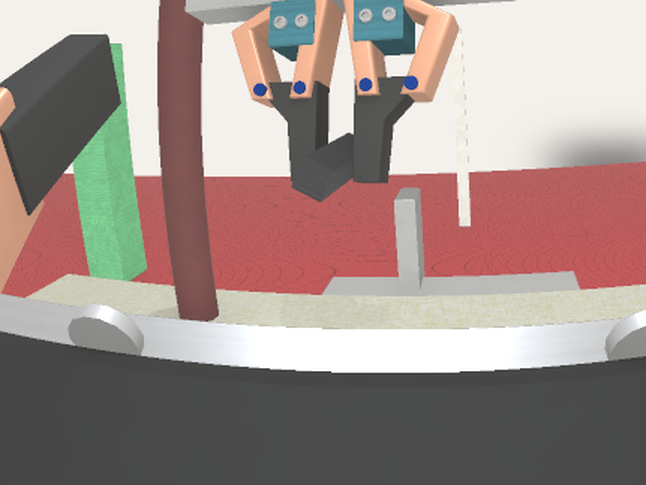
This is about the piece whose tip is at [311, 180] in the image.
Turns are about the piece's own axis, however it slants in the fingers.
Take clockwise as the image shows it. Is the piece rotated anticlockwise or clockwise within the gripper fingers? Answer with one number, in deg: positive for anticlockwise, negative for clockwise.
-26
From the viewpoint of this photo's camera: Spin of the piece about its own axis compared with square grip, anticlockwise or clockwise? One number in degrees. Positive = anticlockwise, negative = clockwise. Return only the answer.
-26
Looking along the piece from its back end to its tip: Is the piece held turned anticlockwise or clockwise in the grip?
anticlockwise
